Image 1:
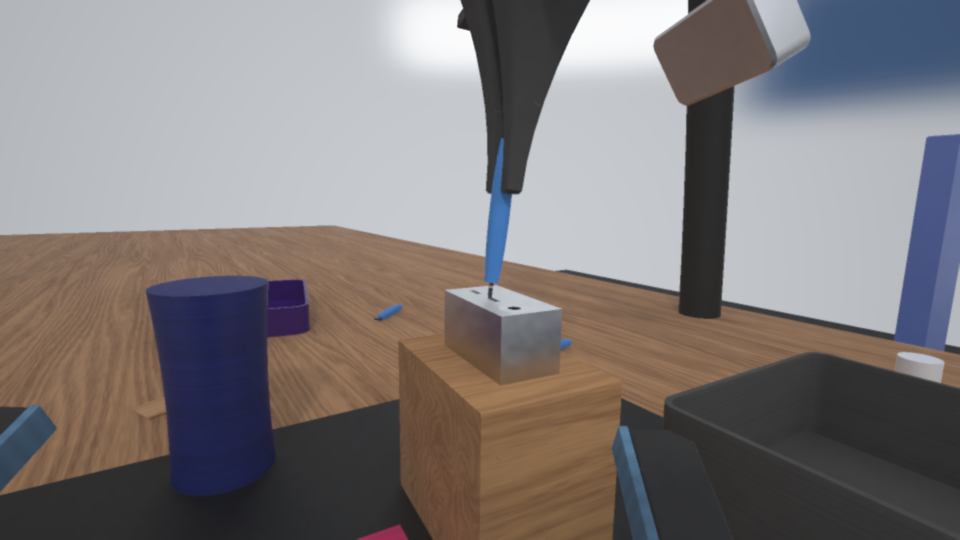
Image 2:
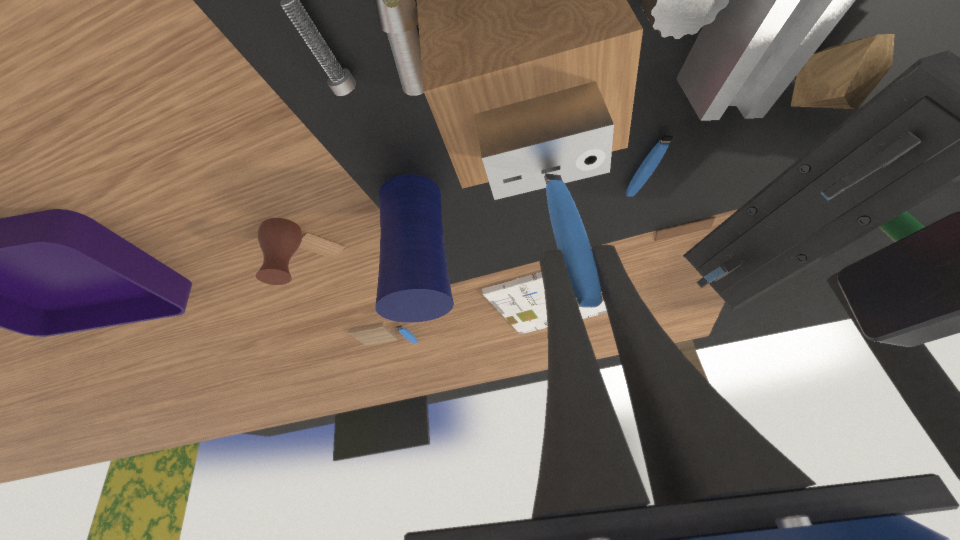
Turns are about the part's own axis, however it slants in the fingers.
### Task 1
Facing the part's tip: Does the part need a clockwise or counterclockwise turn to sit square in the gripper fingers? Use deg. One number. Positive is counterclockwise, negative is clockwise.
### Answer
-17

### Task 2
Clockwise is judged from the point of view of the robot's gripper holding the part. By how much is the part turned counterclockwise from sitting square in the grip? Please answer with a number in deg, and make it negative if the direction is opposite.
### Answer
-17

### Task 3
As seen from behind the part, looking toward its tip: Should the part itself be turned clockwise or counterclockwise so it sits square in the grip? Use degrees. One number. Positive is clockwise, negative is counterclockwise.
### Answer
-17
